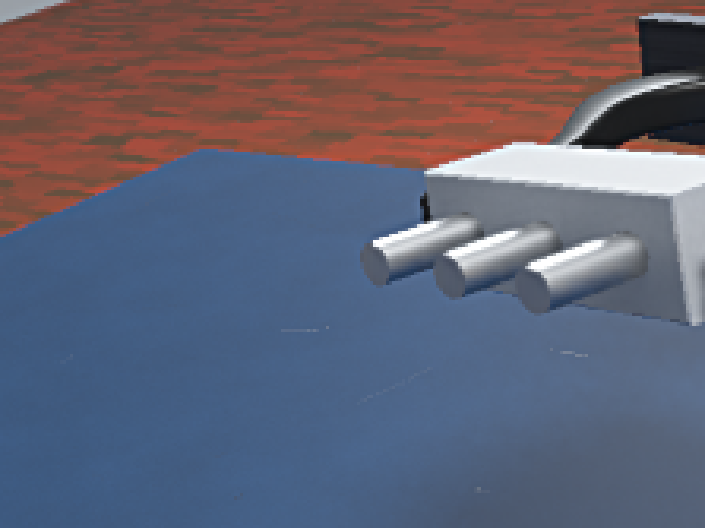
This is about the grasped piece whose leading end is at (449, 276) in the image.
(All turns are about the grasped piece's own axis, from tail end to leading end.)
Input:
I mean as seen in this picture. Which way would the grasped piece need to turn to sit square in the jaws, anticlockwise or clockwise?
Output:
Clockwise

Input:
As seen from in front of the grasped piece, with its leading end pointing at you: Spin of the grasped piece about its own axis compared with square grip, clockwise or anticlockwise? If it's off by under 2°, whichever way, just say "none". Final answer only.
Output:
Anticlockwise

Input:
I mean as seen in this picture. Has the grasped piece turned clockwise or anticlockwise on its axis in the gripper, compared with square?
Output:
Anticlockwise

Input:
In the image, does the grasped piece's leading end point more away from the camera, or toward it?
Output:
Toward

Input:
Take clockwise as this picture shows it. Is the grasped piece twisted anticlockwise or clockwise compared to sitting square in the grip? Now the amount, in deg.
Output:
Anticlockwise, 5°
